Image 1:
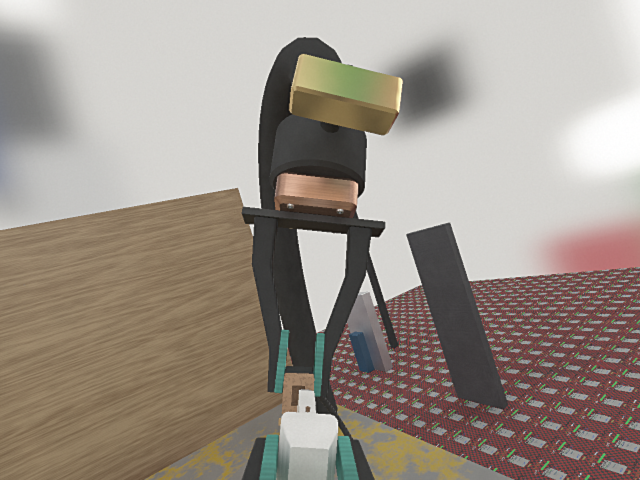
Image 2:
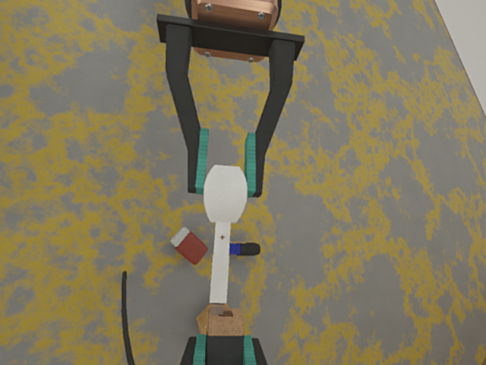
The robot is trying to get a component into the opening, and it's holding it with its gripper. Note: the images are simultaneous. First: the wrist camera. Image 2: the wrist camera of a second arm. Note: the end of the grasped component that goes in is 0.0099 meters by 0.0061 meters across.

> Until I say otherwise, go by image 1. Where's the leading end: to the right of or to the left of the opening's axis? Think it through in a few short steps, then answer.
Leading end at [305, 398], opening at [298, 395]
Gap along the axis ≈ 0.2 mm
Pushed straight in, it lands at [305, 398]
Its miss has a component of 7.2 px right
Scale that way ≈ 1.75 px/mm
Offset = 7.2 / 1.75 = 4.1 mm
=> Right

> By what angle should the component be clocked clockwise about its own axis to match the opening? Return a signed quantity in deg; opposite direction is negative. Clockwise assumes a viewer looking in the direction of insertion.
-2

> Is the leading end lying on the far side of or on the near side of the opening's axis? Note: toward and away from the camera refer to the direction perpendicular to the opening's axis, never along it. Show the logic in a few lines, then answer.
Image 1: leading end at [305, 398], opening at [298, 395]
Image 2: leading end at [217, 312], opening at [225, 313]
Let g be the gap along the axis, d the offset away from image 1's camera, and s the offset to the right in image 1
s ≈ 4.1 mm
In image 1 it looks 1.4 mm out along the axis: 0.3 g + 0.95 d - 0.03 s = 1.4
In image 2 it looks 0.4 mm out along the axis: 0.97 g + 0.24 d - 0.05 s = 0.4
Solving: g = 0.2 mm, d = 1.5 mm
=> Far side

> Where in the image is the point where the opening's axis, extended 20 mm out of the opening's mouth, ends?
[298, 408]

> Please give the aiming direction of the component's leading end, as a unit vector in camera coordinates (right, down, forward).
[-0.05, 0.11, 0.99]

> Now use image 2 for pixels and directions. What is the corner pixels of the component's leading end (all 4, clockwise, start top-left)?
[211, 309], [222, 310], [222, 315], [211, 314]

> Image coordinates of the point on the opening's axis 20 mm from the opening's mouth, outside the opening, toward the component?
[227, 272]

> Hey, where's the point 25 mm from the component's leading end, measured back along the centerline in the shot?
[220, 262]

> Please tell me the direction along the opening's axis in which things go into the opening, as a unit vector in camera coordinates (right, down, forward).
[-0.04, 0.98, -0.20]

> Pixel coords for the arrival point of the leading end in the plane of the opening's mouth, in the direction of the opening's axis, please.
[217, 312]
